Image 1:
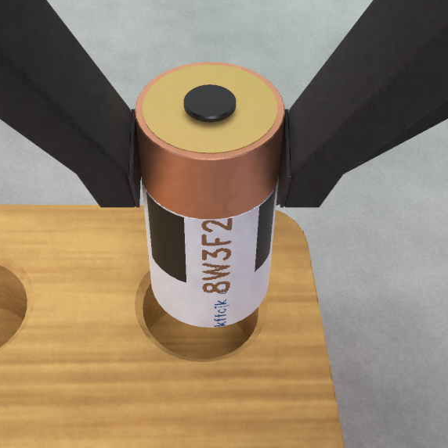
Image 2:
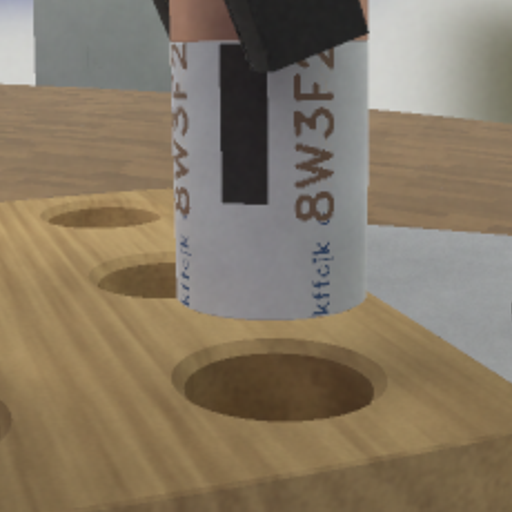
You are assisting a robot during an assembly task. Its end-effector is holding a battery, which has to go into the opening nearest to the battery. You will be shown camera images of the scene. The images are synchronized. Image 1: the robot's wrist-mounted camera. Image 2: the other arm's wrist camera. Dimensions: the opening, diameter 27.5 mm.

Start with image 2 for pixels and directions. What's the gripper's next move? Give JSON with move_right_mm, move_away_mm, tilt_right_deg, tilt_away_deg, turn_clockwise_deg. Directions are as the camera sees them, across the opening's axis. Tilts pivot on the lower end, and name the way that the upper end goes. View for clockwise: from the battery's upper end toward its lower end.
{"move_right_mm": 1.3, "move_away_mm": 1.8, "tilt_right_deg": 1, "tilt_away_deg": -3, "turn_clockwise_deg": 0}
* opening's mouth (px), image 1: (201, 302)
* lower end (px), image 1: (209, 277)
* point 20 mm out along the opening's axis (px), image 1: (206, 249)
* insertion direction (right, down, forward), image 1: [-0.06, 0.70, 0.71]
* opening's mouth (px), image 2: (279, 375)
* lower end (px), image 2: (271, 296)
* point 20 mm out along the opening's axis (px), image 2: (282, 240)
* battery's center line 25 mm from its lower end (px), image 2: (270, 114)
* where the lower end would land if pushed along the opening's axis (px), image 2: (270, 380)
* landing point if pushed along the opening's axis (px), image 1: (206, 309)
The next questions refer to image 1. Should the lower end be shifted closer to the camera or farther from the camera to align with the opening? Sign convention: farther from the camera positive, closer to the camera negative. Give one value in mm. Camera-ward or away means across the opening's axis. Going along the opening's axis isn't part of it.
2
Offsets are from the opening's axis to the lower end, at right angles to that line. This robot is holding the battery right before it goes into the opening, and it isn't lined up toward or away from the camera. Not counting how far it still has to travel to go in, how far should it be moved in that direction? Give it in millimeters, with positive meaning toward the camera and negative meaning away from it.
-2 mm
